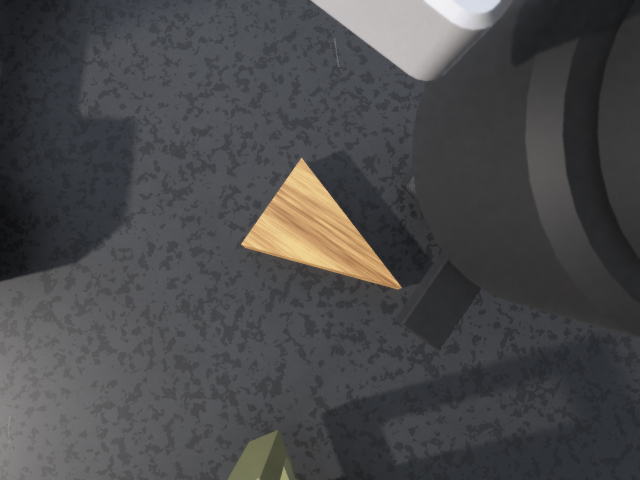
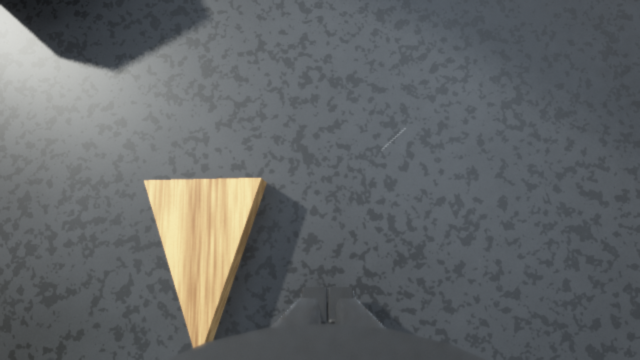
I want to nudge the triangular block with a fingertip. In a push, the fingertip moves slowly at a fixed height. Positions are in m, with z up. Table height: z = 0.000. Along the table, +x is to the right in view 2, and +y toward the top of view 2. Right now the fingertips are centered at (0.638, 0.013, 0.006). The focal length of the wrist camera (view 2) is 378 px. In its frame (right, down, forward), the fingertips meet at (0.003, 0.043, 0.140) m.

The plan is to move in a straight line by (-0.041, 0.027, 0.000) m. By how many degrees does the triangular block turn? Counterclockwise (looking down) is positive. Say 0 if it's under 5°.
13

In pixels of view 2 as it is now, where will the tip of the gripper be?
(219, 222)

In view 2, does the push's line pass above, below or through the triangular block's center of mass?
Above it
